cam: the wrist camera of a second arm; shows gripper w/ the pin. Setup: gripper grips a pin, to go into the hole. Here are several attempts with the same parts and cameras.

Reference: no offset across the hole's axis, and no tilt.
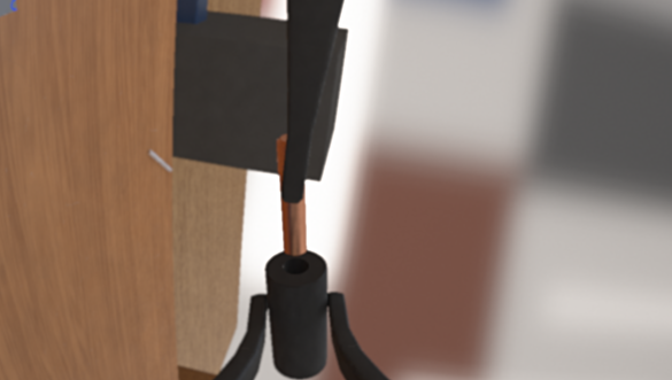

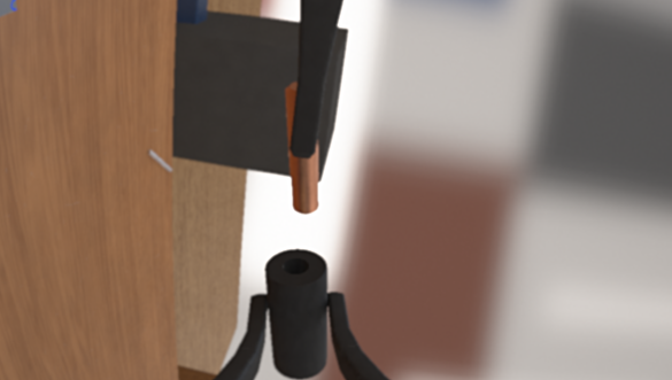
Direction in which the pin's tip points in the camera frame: [0.05, 0.84, 0.53]

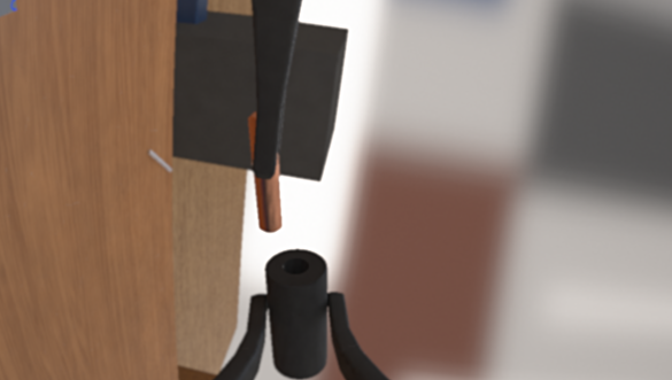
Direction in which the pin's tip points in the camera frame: [0.05, 0.90, 0.44]

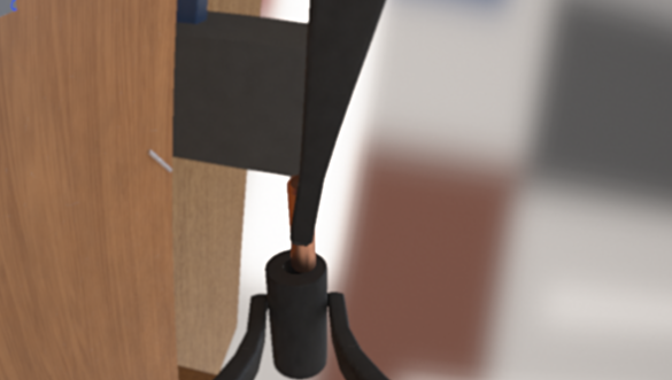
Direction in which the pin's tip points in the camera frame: [0.04, 0.72, 0.69]

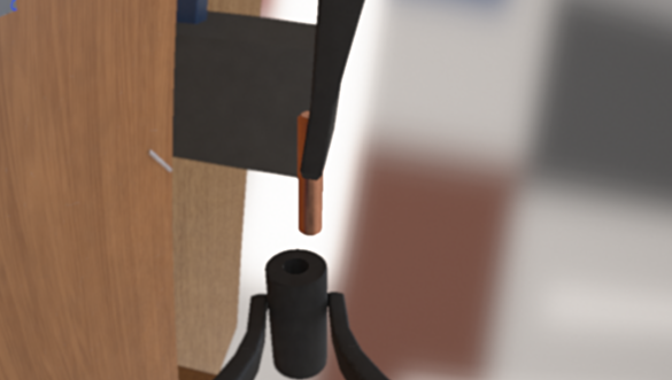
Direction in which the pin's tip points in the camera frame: [0.01, 0.91, 0.42]

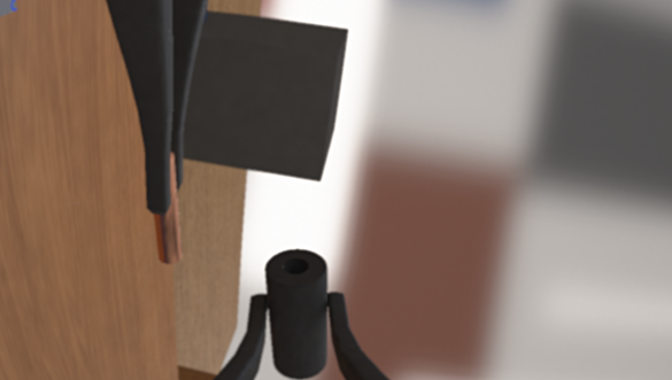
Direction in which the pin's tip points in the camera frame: [-0.04, 0.91, 0.42]

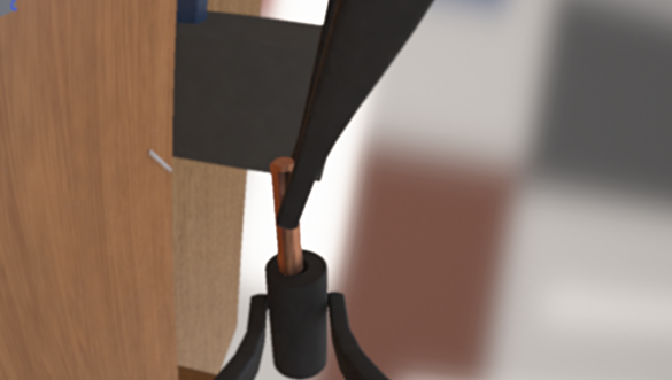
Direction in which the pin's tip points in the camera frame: [0.05, 0.89, 0.45]

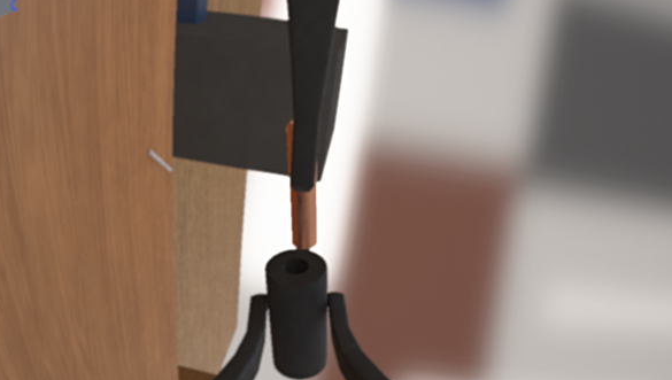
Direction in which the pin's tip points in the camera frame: [0.04, 0.91, 0.41]
